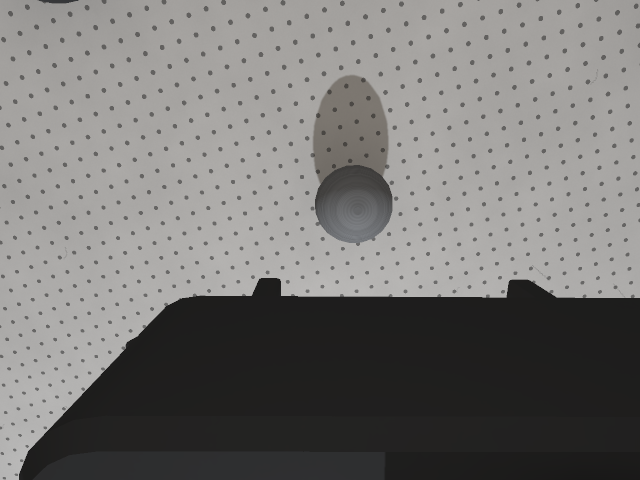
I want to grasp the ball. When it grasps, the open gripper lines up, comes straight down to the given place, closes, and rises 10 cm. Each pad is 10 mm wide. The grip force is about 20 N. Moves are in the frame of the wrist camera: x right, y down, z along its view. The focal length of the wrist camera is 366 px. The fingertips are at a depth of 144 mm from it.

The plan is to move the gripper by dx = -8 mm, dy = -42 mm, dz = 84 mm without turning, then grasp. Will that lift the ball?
Yes
